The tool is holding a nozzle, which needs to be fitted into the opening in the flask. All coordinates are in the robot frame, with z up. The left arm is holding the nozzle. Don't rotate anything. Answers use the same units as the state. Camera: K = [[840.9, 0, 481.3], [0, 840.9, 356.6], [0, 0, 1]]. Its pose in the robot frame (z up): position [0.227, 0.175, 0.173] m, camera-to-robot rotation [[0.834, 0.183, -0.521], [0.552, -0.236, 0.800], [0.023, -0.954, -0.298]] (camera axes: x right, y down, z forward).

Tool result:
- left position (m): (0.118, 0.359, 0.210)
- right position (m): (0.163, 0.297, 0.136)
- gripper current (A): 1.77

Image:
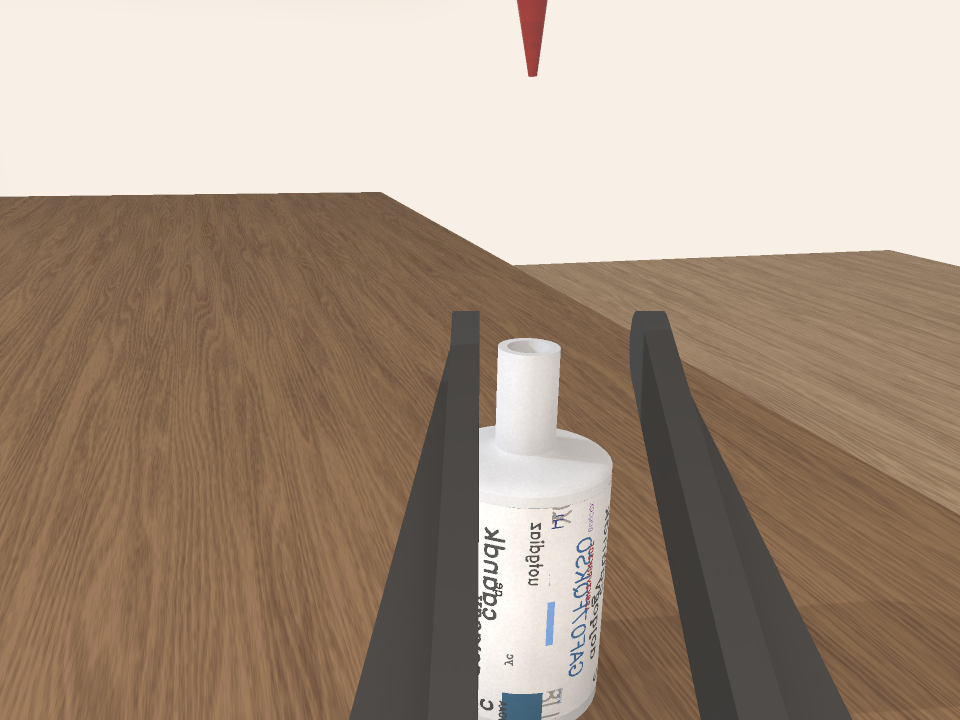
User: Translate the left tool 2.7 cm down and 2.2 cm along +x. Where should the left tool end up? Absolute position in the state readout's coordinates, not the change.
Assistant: (0.140, 0.359, 0.183)
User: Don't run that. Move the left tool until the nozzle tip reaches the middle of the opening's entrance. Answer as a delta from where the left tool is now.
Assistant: (-0.002, 0.007, -0.070)
